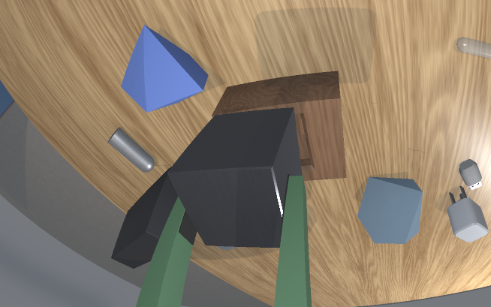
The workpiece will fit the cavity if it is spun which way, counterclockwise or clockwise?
counterclockwise
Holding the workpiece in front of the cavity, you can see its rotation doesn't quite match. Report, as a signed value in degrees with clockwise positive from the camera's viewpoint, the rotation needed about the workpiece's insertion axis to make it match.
-3 degrees
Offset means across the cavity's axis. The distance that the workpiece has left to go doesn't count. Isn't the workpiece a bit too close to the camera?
Yes
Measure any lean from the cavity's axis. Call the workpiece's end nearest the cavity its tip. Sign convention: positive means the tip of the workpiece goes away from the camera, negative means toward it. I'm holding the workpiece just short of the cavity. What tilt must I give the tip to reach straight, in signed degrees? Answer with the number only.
-12
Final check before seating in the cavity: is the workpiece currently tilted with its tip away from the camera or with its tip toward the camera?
It is tilted with its tip 12° away from the camera.
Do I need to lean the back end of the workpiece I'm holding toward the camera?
No.
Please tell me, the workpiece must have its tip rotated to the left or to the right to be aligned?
To the left.
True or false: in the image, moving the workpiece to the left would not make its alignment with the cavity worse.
False
